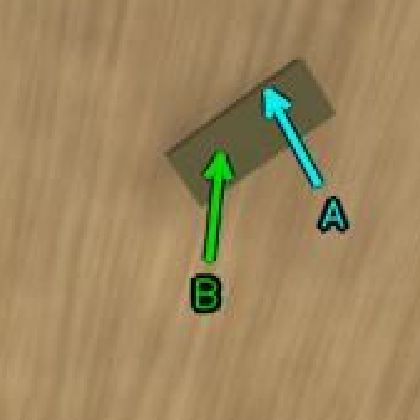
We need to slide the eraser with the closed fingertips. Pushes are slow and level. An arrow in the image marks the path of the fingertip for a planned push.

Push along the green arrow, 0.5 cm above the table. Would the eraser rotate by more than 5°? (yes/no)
yes
